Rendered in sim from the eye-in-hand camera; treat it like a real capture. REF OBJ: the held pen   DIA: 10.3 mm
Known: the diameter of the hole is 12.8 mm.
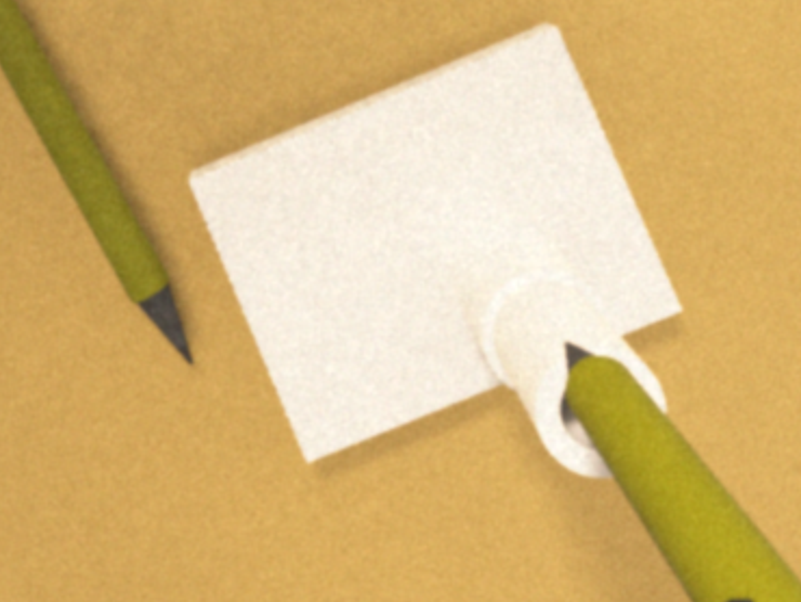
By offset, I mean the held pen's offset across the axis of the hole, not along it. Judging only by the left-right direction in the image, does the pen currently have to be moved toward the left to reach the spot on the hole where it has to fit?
No
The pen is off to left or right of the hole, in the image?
Left
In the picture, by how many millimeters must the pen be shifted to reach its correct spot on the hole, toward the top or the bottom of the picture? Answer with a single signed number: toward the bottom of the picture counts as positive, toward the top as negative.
+11.4 mm
